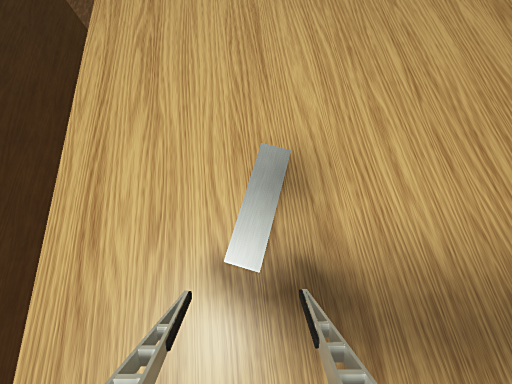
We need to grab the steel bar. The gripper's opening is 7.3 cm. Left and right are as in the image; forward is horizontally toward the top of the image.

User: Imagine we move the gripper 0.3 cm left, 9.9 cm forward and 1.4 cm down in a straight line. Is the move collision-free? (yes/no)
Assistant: yes
